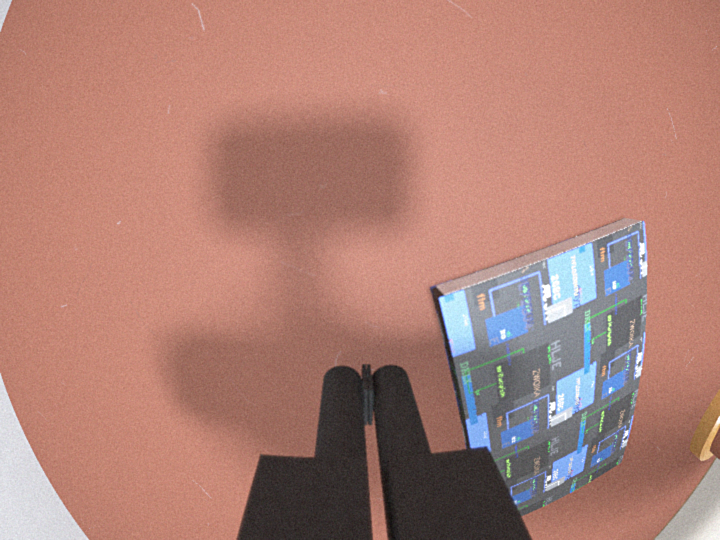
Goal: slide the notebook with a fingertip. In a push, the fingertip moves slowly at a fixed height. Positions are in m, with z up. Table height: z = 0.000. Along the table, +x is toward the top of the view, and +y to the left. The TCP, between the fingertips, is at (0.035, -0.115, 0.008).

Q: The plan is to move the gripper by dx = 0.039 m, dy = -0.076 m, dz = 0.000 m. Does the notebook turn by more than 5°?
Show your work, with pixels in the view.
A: The push goes from (365, 381) to (566, 273).
In the view, it goes mostly right.
The center of mass is at (561, 405).
The push's line passes above the center of mass.
Pushing right, above the center of mass, turns it clockwise.
Answer: Yes.

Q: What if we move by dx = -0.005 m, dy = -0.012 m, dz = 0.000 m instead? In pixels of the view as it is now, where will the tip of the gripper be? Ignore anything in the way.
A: (398, 391)

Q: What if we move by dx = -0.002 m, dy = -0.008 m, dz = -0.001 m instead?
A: (387, 383)

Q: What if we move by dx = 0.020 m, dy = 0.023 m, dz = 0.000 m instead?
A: (298, 330)

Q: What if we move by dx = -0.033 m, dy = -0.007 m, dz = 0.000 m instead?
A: (383, 445)

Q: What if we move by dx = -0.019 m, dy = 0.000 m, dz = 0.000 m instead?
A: (365, 421)

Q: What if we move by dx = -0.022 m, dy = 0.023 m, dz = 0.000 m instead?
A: (307, 427)
